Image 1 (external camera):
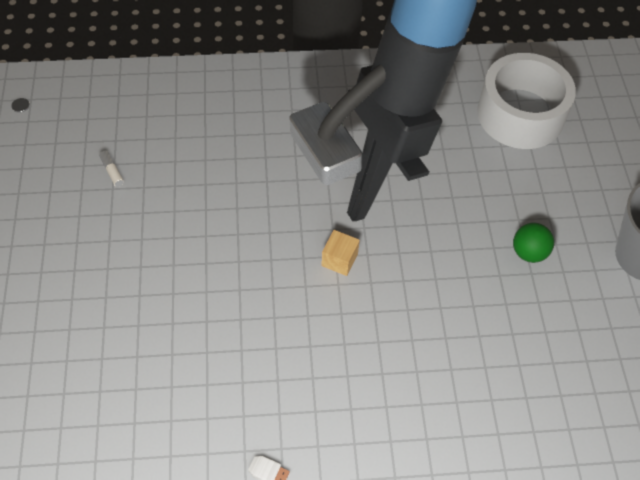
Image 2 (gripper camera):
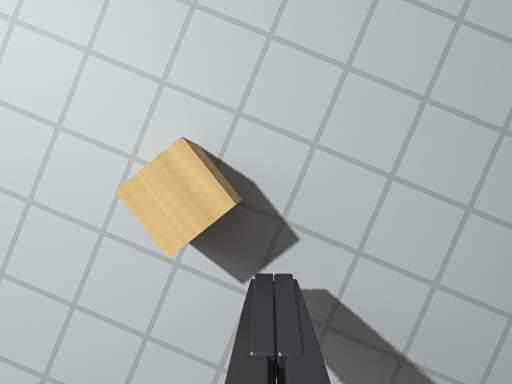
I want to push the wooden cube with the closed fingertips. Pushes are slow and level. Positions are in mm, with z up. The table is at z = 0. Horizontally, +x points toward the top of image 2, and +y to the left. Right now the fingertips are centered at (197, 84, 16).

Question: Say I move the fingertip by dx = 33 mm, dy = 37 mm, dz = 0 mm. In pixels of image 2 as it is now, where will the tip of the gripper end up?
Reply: (168, 199)

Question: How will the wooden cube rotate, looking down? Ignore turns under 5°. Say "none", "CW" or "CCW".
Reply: CW

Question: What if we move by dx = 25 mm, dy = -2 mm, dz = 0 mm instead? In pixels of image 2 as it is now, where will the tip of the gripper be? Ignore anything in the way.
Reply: (279, 221)

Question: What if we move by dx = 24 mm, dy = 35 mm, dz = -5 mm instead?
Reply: (177, 221)

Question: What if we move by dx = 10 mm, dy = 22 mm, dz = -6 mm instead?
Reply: (213, 258)
